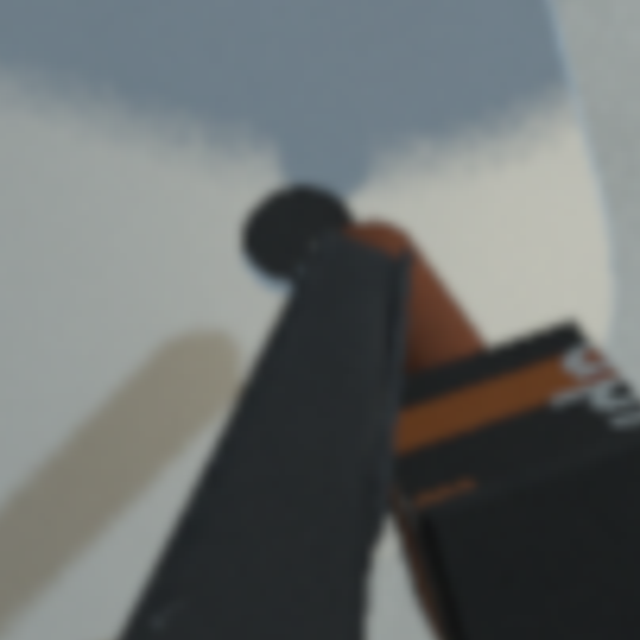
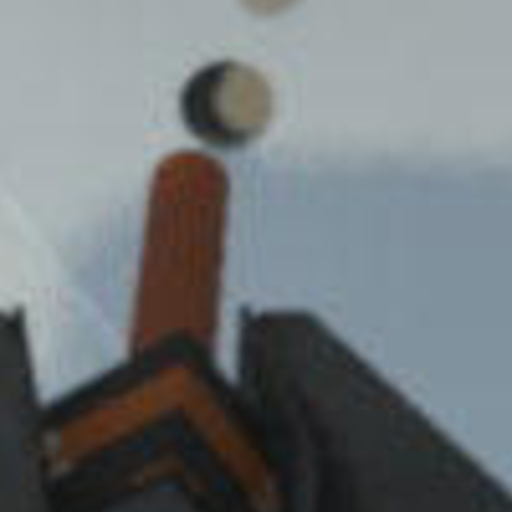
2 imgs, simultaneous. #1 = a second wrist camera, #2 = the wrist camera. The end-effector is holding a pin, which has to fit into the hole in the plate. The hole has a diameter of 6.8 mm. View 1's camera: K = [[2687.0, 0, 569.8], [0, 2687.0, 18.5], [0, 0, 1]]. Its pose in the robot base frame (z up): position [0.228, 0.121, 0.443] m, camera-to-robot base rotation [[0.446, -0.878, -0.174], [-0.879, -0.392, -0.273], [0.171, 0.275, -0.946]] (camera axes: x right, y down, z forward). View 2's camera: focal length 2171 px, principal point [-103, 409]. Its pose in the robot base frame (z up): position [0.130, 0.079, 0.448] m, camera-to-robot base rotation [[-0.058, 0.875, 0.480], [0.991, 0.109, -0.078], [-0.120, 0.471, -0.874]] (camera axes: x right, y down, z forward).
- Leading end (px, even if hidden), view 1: [369, 265]
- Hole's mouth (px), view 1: [299, 241]
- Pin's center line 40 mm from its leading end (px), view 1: [550, 548]
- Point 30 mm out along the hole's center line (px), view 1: [349, 472]
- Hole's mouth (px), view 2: [226, 105]
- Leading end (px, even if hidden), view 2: [190, 180]
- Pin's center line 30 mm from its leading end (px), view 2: [163, 429]
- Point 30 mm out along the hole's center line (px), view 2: [232, 283]
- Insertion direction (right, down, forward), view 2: [0.12, -0.47, 0.87]
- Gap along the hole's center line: 8.0 mm
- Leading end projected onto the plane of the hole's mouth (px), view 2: [190, 138]
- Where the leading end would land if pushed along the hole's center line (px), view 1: [355, 214]

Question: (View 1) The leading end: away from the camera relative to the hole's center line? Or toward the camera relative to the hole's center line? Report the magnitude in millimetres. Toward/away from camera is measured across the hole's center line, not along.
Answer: Toward, 0.8 mm

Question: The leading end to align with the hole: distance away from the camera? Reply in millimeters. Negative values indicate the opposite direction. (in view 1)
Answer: 0.8

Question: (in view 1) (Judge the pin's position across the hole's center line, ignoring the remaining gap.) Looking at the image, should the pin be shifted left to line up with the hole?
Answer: Yes

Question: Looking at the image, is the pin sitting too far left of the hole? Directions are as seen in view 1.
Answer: No

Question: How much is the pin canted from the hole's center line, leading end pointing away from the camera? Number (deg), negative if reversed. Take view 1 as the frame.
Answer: 4

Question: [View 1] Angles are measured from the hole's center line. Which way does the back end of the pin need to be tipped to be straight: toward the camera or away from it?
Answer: The back end needs to be tipped away from the camera.

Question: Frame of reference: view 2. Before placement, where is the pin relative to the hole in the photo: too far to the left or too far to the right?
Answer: It's too far to the left.

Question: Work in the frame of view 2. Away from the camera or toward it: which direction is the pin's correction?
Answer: Toward the camera.

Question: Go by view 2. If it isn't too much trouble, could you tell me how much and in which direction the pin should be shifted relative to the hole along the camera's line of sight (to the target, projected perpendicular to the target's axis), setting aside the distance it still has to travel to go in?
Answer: 2.4 mm toward the camera
